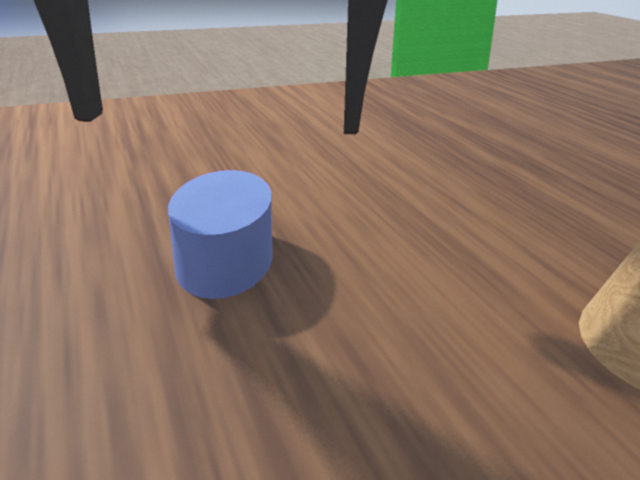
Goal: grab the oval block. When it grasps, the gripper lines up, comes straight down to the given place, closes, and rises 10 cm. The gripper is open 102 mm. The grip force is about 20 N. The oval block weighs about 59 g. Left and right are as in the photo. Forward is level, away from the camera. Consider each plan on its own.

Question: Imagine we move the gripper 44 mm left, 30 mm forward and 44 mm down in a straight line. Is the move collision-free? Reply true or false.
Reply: false

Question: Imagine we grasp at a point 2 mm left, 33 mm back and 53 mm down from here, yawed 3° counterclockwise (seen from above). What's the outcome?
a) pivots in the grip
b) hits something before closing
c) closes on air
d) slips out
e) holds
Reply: d

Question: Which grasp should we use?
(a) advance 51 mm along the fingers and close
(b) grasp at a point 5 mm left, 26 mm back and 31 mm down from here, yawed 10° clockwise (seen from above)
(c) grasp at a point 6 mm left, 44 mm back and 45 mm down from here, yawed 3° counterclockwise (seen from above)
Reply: (a)

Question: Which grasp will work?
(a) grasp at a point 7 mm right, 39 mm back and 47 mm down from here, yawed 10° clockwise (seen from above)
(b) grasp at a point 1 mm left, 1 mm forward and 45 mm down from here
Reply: (b)

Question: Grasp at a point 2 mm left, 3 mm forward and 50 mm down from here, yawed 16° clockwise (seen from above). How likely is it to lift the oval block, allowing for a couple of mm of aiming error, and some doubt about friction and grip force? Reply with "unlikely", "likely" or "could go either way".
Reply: likely

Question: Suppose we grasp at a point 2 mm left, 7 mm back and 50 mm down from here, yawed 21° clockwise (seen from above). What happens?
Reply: It's held firmly, and lifts cleanly.

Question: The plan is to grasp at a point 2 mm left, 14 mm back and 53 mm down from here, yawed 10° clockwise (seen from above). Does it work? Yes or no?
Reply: Yes

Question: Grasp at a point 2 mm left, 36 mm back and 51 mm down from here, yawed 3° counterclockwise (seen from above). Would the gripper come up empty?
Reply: Yes.

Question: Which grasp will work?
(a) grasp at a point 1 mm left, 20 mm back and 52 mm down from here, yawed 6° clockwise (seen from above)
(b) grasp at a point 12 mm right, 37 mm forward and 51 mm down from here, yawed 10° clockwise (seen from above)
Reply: (a)
